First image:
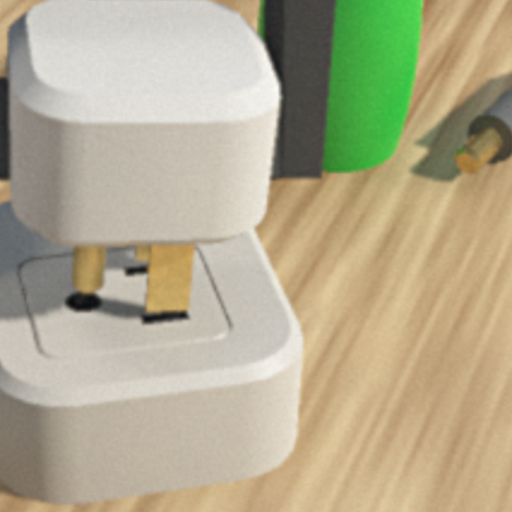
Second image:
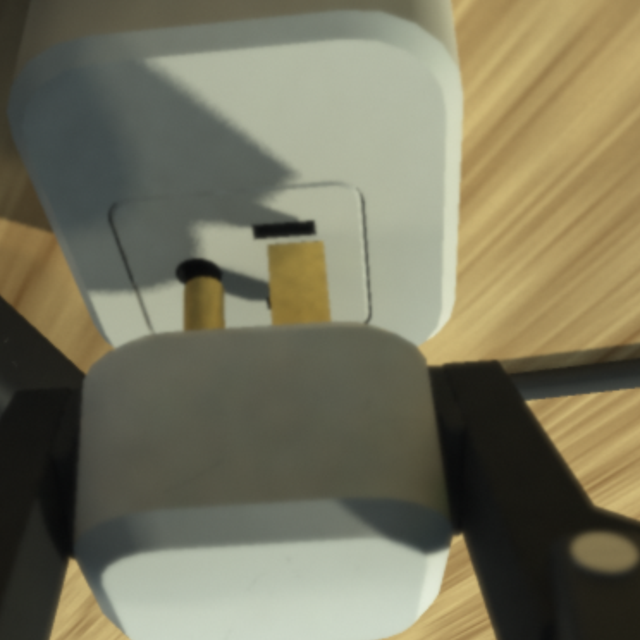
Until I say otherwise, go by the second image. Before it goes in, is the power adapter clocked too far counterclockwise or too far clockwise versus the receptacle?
clockwise
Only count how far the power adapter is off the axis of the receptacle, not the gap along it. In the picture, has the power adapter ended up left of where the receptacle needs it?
No
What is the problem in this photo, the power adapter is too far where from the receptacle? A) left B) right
B
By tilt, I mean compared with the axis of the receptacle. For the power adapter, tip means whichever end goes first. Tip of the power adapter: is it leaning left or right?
Left.
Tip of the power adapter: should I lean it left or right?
Right.
